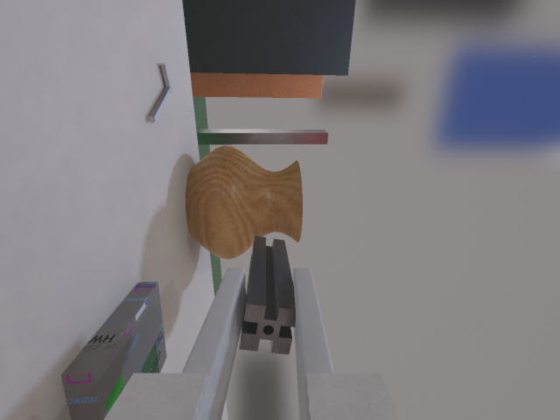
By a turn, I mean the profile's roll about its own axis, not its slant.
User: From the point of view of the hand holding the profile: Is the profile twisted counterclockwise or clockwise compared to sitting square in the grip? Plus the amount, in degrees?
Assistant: Clockwise, 10°

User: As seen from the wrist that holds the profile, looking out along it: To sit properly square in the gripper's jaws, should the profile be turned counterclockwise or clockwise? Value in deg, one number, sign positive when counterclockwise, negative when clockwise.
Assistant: +10

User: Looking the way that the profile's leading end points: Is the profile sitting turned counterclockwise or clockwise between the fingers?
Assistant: Clockwise

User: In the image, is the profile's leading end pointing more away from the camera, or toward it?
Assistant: Away
